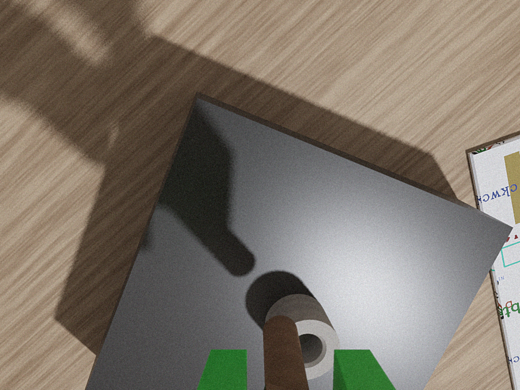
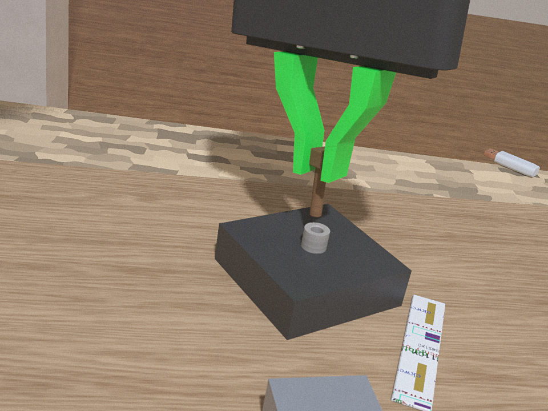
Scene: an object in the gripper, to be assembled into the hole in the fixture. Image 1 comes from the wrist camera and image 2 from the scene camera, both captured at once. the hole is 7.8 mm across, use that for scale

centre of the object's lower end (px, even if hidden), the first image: (280, 330)
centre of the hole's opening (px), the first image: (306, 350)
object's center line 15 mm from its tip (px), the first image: (284, 368)
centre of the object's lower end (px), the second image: (315, 215)
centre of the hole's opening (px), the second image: (317, 229)
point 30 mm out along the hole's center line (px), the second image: (326, 184)
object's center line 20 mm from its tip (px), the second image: (319, 184)
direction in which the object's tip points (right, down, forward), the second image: [-0.10, 0.94, 0.33]
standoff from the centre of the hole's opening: 0.0036 m
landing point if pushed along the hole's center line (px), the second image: (314, 220)
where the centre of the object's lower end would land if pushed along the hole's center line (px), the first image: (277, 321)
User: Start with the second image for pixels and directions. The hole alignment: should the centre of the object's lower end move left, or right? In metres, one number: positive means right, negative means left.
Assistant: 0.0027
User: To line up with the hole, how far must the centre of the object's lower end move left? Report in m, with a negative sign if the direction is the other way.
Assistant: -0.0027
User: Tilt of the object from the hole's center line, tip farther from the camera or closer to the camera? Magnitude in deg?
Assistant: 8.3 degrees closer
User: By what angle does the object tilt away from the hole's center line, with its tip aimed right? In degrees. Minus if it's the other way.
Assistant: 3.8
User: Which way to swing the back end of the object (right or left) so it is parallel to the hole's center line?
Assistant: right
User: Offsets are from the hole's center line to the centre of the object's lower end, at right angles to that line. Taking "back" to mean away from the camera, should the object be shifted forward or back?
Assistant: forward
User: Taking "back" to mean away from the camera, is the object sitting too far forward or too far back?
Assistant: too far back
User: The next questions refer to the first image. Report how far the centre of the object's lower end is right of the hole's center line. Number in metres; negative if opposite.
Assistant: -0.0040
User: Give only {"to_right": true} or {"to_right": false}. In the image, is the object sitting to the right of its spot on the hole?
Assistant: {"to_right": false}
